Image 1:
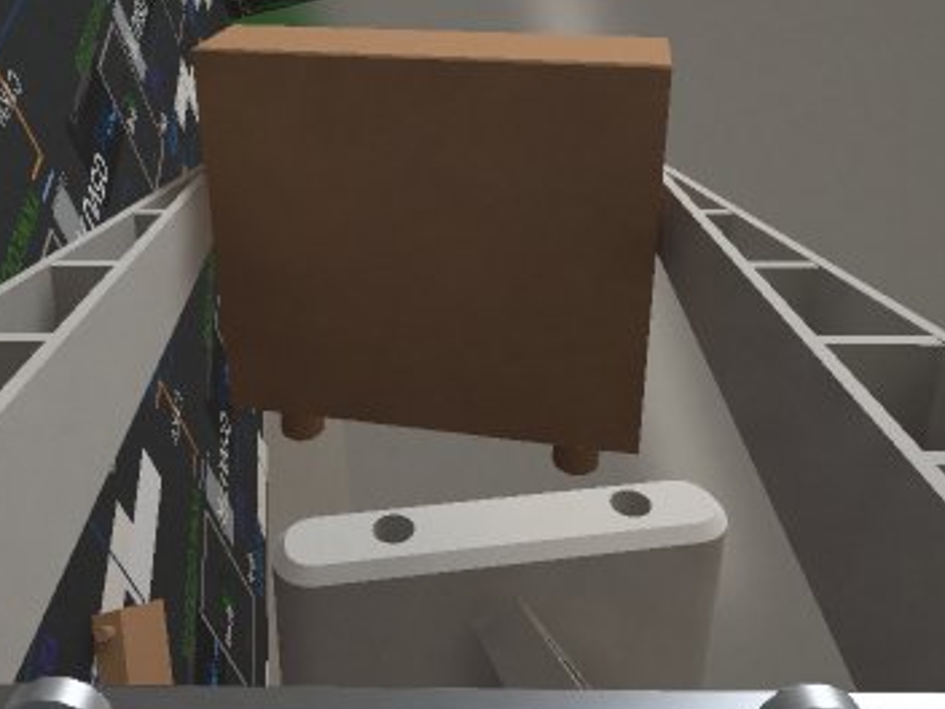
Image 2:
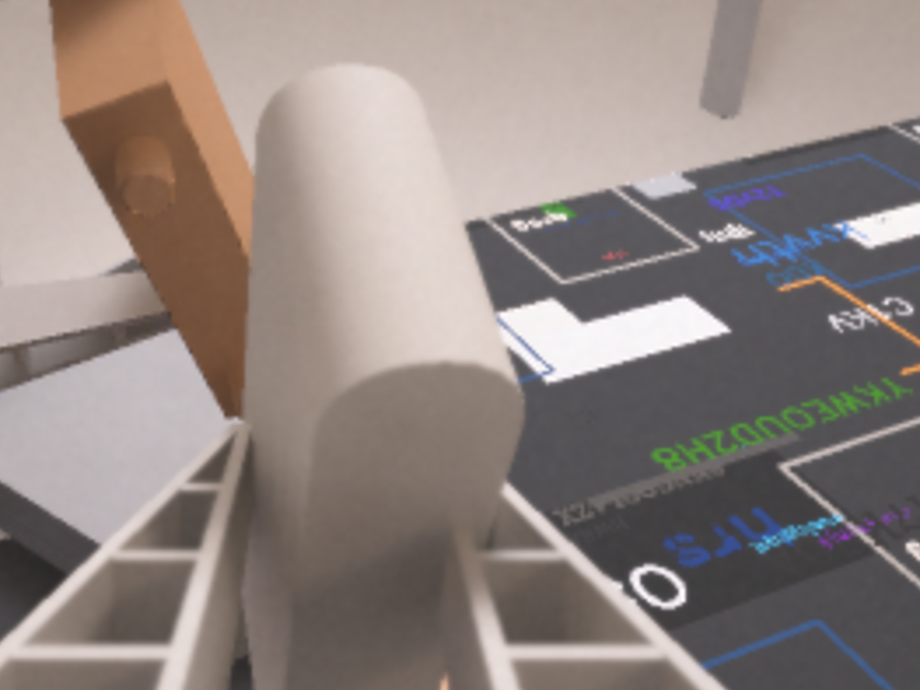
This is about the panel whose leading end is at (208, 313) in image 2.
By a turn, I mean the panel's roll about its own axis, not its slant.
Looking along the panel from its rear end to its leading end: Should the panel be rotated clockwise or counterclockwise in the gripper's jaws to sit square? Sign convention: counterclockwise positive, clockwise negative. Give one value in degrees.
11

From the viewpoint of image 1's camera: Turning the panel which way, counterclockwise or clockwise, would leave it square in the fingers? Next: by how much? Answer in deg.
Counterclockwise, 11°

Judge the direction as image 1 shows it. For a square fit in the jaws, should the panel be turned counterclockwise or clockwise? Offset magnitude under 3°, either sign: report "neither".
Counterclockwise
